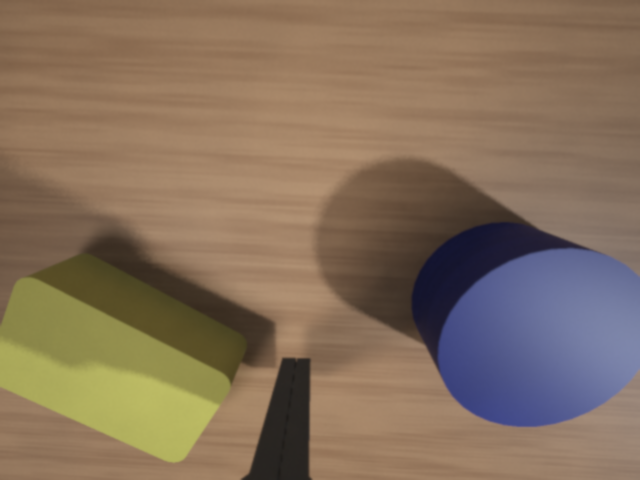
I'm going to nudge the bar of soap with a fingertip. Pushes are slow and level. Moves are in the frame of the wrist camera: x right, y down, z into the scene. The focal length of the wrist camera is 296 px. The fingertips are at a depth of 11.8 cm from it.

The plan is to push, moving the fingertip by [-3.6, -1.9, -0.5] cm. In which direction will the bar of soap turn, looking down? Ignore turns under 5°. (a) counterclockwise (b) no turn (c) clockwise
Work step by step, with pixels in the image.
The push goes from [296, 382] to [201, 337].
In the image, it goes mostly left.
The center of mass is at [128, 358].
The push's line passes above the center of mass.
Pushing left, above the center of mass, turns it counterclockwise.
Answer: a

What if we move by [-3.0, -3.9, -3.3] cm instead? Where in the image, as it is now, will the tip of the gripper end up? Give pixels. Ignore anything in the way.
[180, 301]
